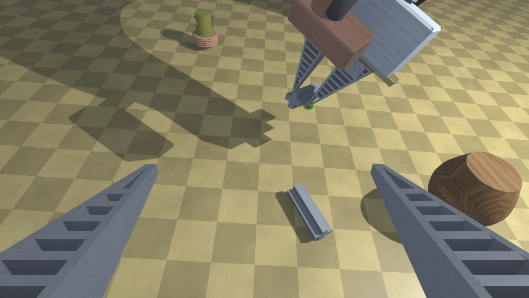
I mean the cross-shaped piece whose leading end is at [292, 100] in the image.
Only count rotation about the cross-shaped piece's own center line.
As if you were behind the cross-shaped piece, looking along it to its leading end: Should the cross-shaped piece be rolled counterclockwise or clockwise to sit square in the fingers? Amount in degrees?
18° counterclockwise
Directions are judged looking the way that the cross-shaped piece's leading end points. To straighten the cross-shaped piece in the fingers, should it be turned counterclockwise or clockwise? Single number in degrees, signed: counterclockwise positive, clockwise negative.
18
